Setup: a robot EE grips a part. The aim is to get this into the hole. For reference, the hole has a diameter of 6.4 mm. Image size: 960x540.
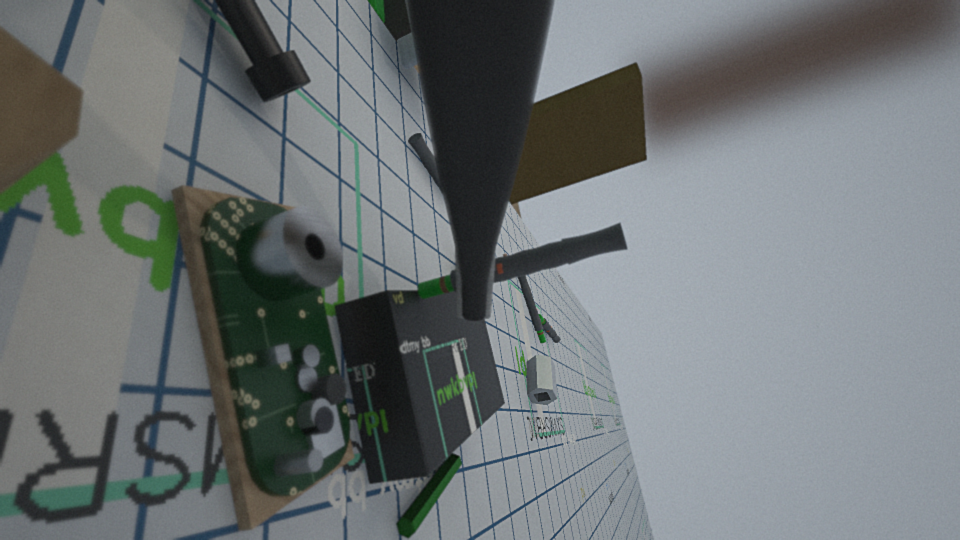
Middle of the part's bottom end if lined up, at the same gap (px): (320, 244)
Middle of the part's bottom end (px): (421, 290)
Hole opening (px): (315, 246)
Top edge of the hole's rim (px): (311, 233)
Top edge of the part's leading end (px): (418, 282)
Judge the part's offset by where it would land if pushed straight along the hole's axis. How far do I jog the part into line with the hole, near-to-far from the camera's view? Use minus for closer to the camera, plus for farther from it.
-42.9 mm
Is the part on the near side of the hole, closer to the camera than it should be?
No
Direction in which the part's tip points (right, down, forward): [-0.92, 0.25, 0.31]
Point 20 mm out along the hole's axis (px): (389, 221)
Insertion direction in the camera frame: [-0.92, 0.26, 0.30]
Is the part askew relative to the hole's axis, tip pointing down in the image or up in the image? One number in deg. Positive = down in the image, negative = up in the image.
-0.5
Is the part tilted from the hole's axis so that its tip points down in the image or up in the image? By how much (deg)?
Up, 0.5 degrees
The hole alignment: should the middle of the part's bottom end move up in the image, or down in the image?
Up
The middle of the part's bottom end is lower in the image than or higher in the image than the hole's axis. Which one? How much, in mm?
Lower, 19.9 mm
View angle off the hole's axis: 53.4 degrees
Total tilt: 0.7 degrees
